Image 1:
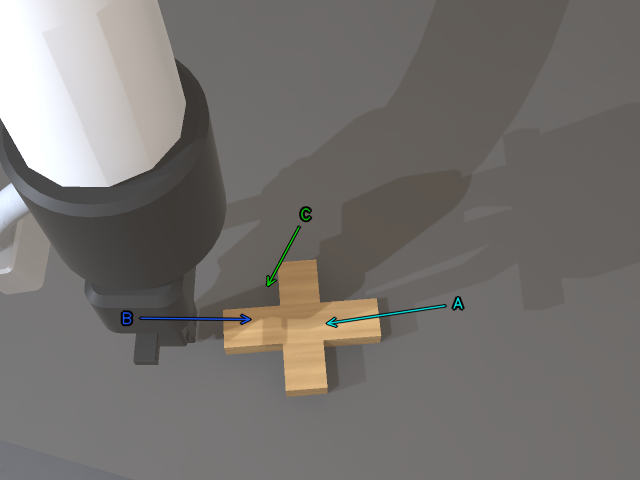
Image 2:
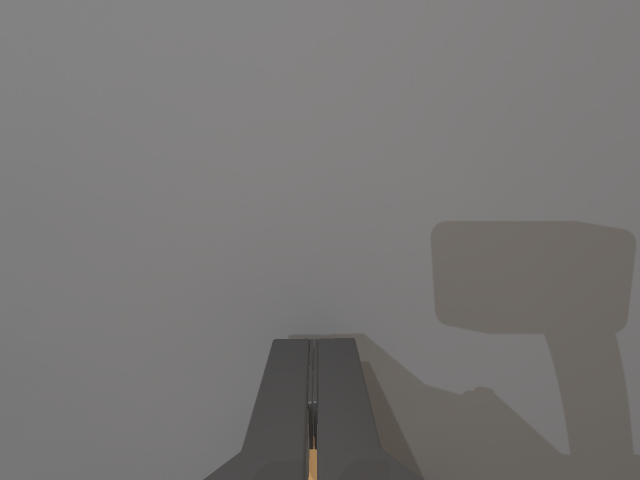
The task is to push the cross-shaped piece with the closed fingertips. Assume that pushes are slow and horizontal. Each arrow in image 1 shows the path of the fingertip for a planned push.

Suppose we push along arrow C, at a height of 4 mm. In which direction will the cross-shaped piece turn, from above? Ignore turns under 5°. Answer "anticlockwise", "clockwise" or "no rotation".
anticlockwise
